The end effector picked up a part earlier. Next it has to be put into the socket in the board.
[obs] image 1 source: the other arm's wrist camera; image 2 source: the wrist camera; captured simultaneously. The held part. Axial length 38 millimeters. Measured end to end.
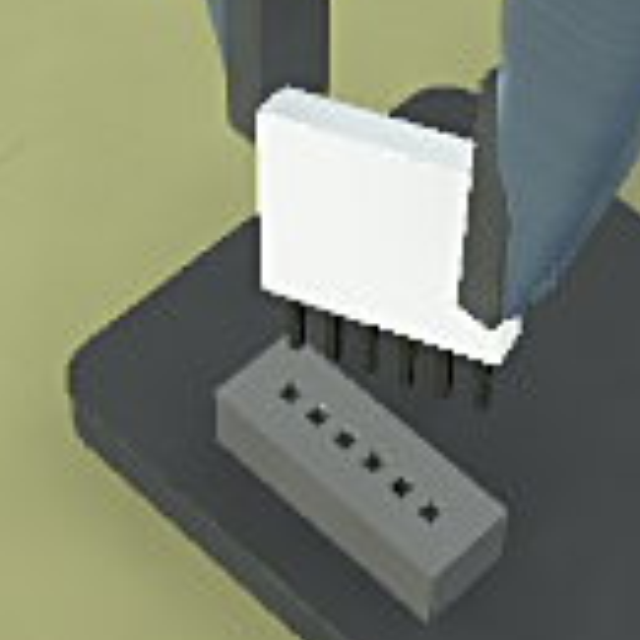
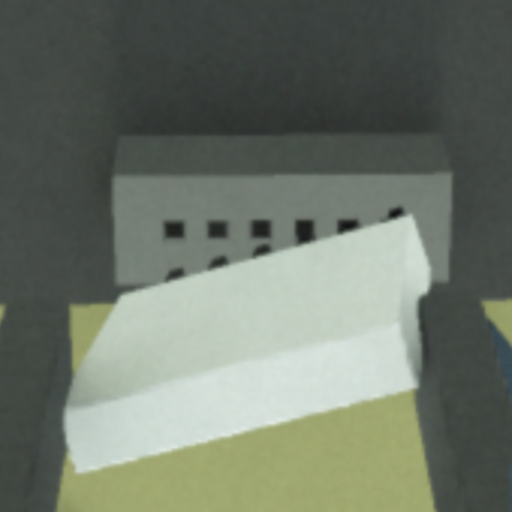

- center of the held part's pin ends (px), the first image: [387, 375]
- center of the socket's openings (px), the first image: [359, 450]
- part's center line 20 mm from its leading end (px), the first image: [390, 256]
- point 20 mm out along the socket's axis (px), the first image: [364, 362]
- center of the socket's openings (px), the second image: [282, 229]
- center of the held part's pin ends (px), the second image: [286, 245]
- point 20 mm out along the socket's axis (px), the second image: [287, 315]
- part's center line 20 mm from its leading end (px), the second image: [261, 317]
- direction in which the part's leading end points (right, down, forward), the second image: [0.13, -0.22, 0.97]
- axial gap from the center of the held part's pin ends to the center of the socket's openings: 12.5 mm
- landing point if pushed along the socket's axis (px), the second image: [283, 195]
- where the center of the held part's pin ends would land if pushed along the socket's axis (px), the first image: [383, 430]
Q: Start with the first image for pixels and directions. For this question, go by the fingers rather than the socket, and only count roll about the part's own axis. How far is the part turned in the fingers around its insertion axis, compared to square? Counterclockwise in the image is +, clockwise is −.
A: 19°
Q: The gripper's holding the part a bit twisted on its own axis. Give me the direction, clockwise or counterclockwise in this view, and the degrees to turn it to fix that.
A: Clockwise, 19°
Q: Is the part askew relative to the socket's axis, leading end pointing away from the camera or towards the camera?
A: towards
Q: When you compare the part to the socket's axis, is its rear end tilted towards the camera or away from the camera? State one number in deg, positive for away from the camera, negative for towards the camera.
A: 11
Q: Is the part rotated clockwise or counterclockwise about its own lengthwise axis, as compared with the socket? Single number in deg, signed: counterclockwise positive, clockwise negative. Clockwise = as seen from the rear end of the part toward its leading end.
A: 19
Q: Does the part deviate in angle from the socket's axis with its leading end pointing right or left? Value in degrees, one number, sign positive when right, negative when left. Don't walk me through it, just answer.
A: 2
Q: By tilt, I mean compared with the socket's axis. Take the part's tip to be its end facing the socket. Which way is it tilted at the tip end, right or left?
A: right
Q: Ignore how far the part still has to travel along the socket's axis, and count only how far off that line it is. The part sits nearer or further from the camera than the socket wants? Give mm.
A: Further, 3.3 mm.
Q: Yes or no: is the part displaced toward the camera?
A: No
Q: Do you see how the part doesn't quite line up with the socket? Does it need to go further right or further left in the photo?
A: It needs to go further left.
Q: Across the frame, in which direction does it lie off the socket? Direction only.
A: right
